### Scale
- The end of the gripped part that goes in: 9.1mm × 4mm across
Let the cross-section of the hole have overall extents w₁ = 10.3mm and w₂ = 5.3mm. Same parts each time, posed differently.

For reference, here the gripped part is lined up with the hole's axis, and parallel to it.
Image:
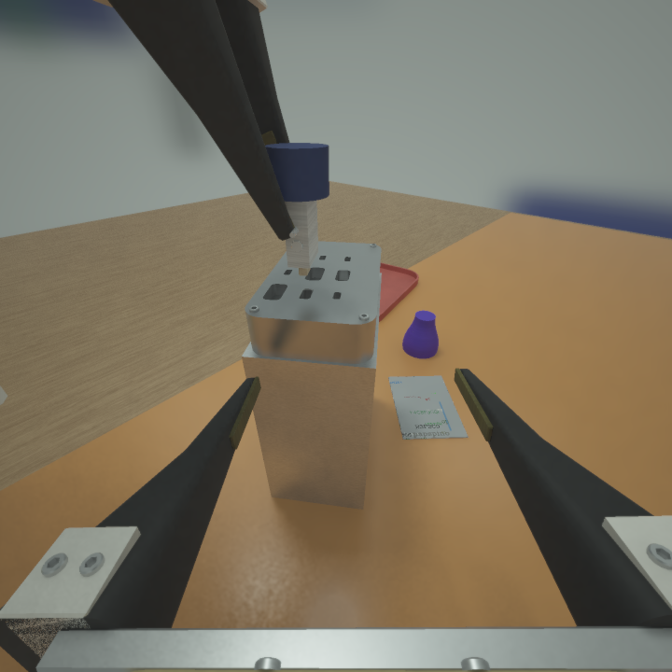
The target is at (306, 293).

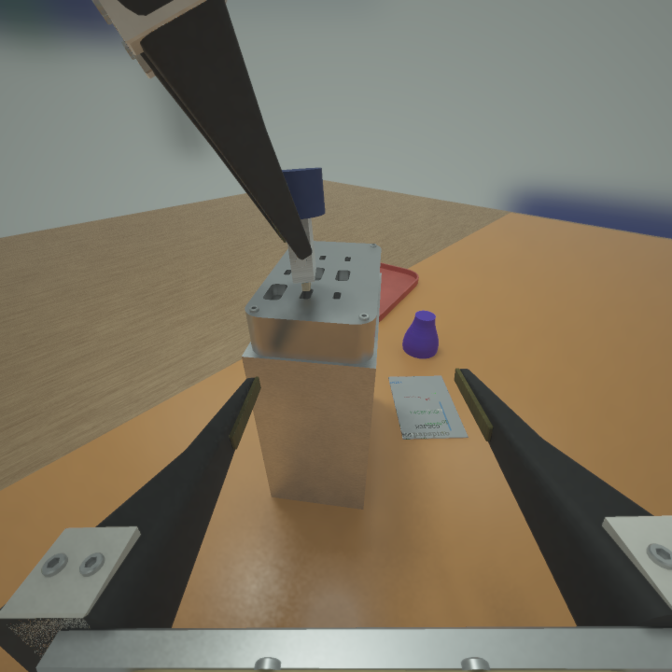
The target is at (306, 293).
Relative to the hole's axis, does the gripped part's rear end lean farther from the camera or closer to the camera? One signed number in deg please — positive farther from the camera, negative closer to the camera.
6

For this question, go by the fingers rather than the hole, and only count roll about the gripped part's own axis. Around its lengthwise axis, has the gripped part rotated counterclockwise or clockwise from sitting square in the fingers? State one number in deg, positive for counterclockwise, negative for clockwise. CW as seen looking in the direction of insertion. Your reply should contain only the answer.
-21

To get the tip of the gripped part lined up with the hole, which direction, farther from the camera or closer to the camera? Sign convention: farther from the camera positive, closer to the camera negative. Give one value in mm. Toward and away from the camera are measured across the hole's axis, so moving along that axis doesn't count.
-1
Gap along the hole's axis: 2 mm

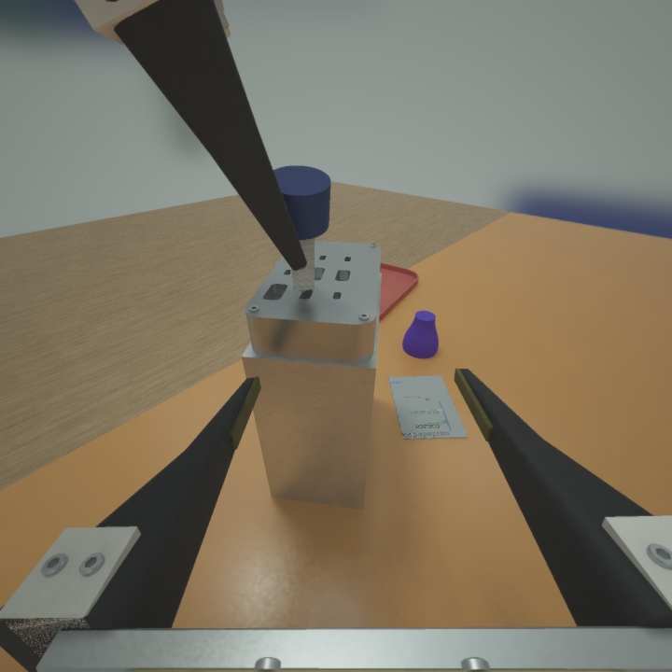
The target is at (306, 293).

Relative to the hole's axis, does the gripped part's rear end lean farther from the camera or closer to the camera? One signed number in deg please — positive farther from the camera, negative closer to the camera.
-15

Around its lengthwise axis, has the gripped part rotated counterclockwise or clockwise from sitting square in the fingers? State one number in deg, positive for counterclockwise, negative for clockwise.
-2

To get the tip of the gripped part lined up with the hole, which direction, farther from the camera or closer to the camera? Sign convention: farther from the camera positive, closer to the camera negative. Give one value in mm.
-3
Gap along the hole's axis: 3 mm

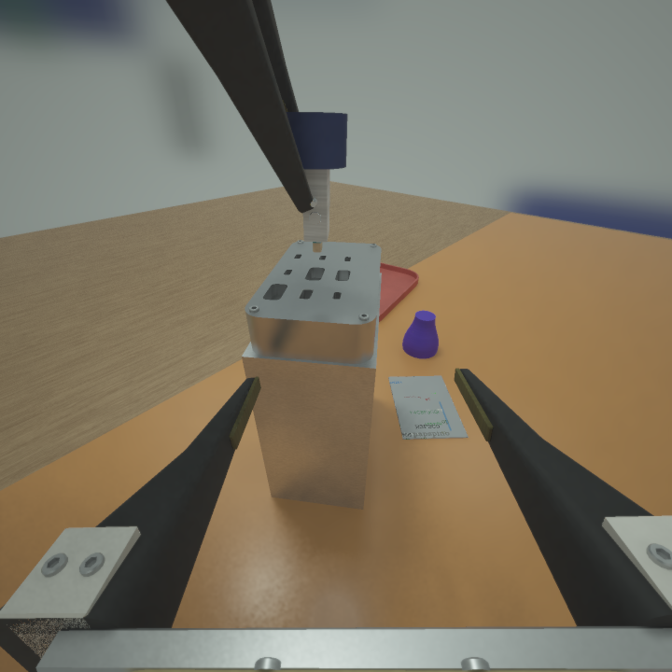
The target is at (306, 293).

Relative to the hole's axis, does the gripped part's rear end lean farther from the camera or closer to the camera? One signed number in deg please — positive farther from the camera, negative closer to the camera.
2

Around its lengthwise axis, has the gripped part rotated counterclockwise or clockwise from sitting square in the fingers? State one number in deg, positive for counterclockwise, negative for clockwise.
0

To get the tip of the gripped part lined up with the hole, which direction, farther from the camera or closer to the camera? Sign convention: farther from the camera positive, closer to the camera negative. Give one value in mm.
-2
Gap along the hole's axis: 22 mm

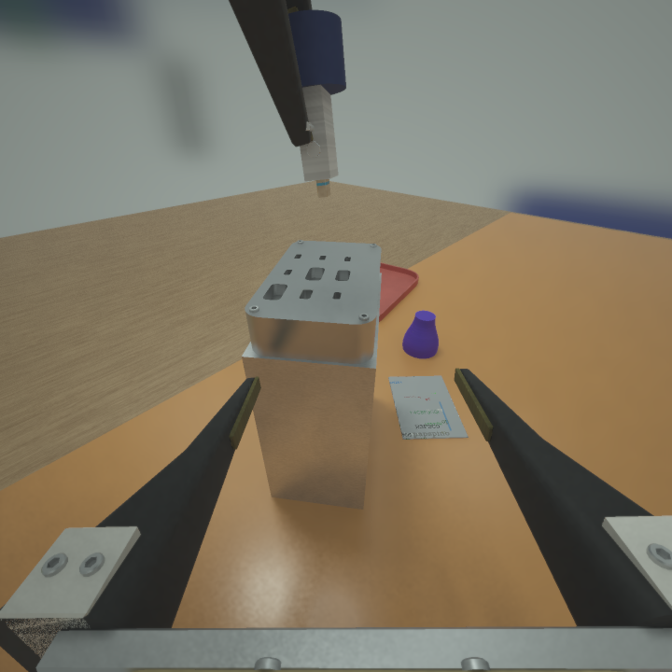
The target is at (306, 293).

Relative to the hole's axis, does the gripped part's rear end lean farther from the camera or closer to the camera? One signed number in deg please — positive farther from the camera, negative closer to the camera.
7

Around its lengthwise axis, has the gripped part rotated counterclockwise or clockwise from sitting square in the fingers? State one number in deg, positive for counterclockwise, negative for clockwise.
1

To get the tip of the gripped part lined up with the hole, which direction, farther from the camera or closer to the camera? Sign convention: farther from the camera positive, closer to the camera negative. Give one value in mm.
4
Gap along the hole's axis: 47 mm
